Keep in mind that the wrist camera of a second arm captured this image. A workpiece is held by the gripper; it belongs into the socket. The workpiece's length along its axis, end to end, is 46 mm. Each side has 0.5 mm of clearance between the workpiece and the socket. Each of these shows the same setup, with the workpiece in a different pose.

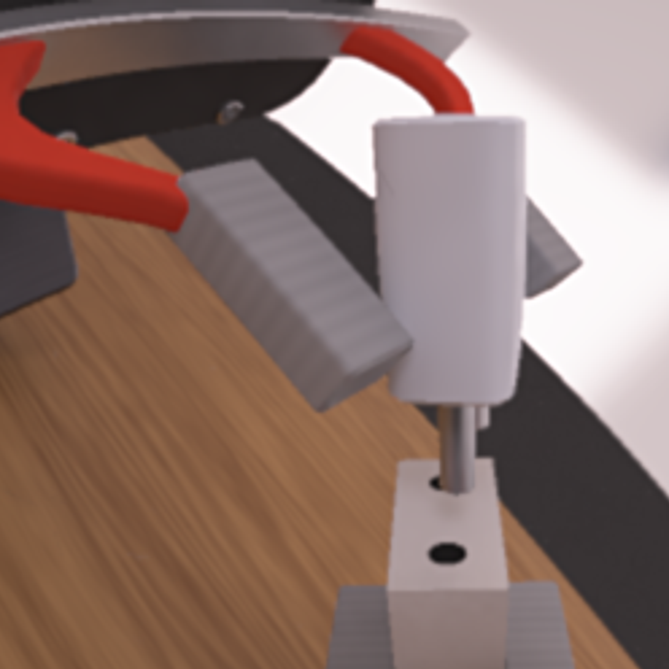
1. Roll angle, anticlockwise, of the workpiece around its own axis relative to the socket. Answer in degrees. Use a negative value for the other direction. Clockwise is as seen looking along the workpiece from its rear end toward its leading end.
-9
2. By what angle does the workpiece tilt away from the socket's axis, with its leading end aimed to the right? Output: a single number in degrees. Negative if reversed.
0
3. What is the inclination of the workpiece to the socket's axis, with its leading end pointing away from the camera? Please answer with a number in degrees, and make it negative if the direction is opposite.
0

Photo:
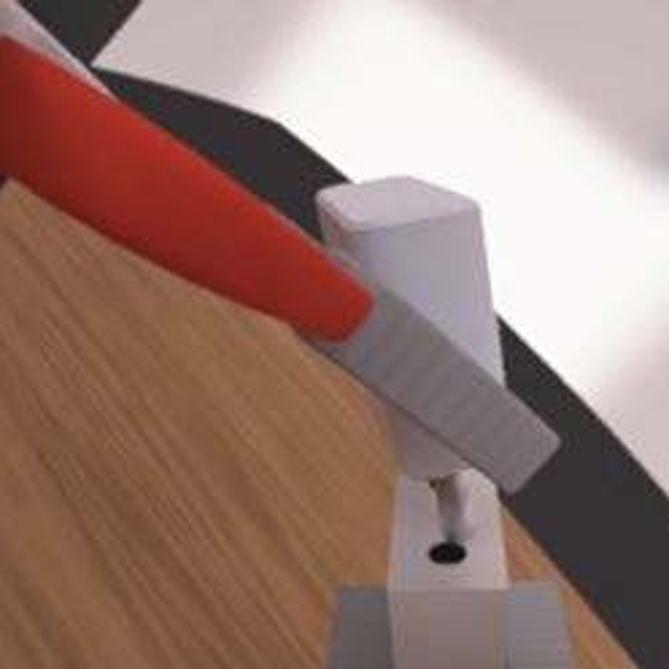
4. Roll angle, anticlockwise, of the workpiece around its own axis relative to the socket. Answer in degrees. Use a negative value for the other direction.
15
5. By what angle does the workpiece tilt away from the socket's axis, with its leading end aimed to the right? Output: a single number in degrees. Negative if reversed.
7
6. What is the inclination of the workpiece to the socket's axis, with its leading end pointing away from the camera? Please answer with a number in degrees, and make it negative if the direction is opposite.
3

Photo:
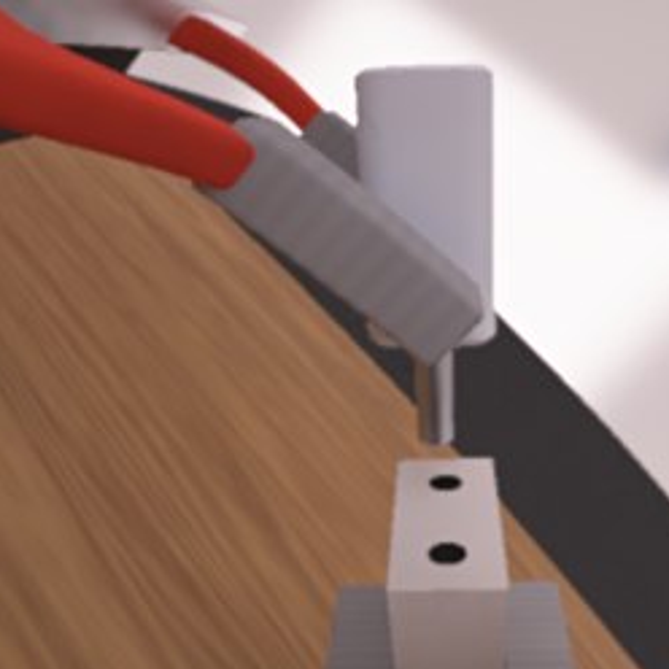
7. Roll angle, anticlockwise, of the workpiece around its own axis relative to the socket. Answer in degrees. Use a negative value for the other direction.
0
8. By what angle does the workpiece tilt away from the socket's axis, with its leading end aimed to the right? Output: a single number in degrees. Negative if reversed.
0
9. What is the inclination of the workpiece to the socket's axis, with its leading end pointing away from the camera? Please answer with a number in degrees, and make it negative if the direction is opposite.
-2

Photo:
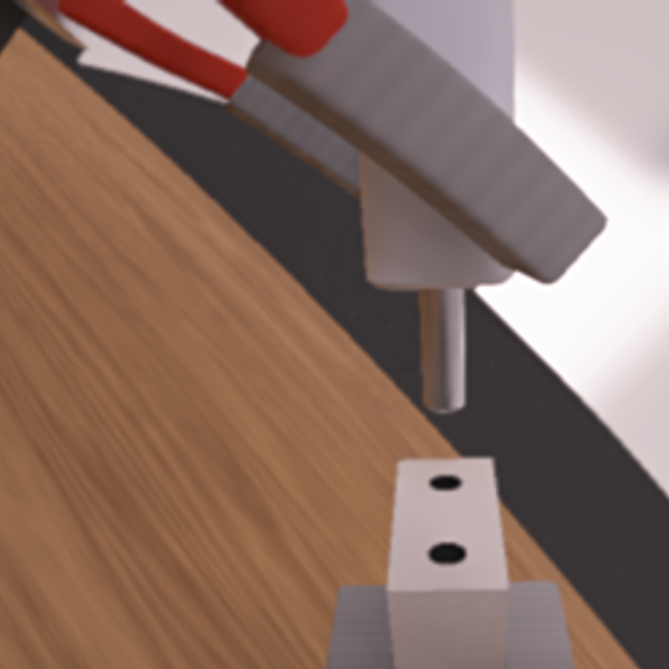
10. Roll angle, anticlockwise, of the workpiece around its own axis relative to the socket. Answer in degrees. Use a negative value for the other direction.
0
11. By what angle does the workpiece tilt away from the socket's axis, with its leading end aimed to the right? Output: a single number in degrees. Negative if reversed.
0
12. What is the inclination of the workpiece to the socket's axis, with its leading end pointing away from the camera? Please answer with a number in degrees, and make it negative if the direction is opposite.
-1

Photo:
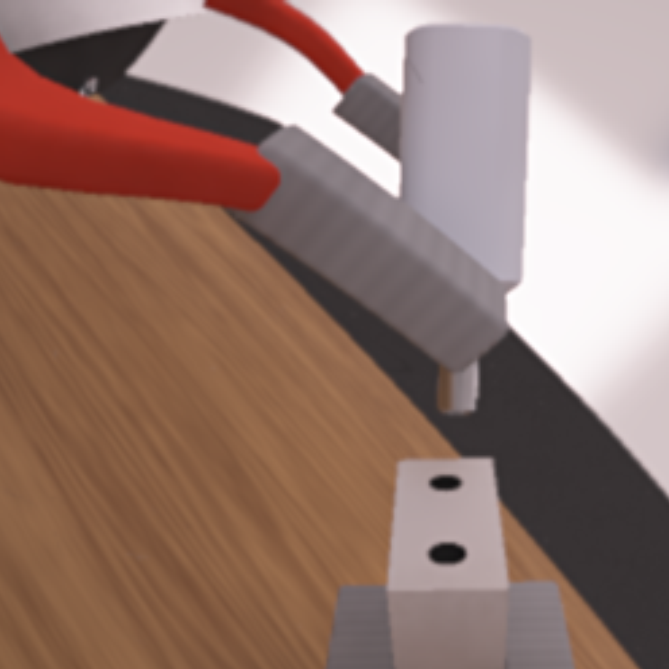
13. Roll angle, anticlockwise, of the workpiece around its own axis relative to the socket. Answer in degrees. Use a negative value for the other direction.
-4
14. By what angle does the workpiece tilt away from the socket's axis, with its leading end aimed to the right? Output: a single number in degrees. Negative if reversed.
-3
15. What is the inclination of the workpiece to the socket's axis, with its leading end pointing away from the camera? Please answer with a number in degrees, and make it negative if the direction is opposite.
-16

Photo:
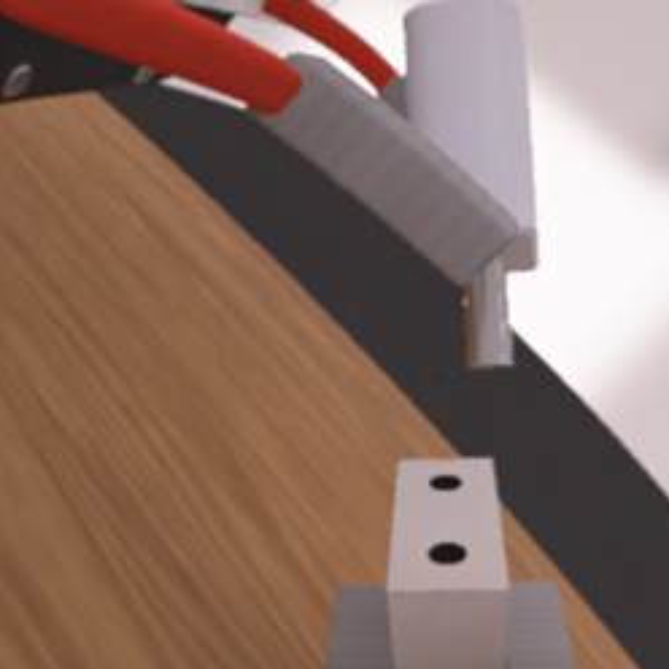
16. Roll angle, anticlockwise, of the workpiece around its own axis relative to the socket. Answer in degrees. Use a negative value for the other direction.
-8
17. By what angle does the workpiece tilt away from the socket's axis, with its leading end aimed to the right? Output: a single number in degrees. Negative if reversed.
2
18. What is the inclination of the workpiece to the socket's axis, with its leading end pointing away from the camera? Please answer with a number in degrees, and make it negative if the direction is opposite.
-21

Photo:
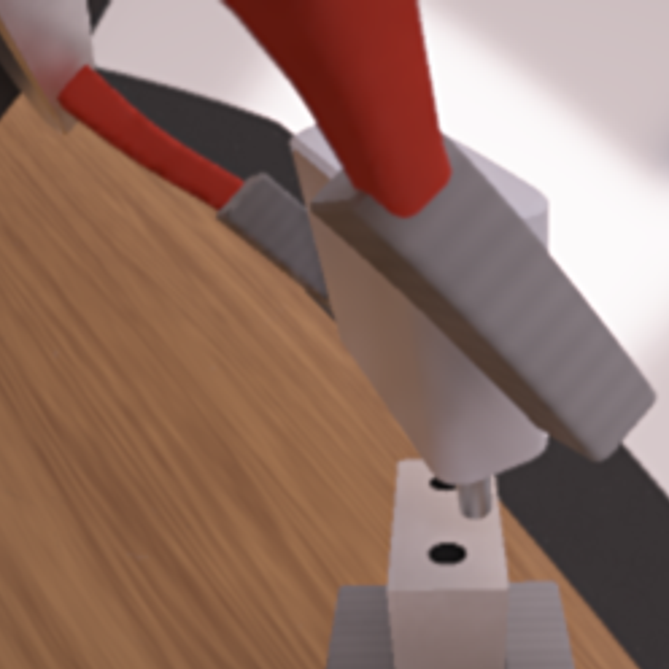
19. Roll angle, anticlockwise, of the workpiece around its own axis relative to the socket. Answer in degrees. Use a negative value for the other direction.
24
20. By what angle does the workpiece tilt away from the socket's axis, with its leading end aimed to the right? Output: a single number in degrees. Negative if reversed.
4
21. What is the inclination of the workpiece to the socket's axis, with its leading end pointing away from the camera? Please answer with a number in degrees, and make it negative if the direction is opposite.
18

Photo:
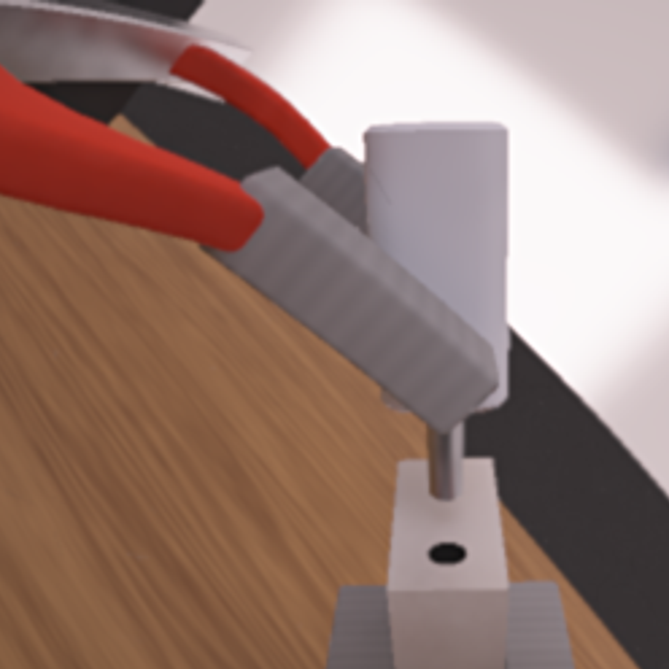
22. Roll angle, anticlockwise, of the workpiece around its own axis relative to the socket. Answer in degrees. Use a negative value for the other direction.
0
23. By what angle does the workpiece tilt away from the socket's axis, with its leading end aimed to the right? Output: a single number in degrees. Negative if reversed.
0
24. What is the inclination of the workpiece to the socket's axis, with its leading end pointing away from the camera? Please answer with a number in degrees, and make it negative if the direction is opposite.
0
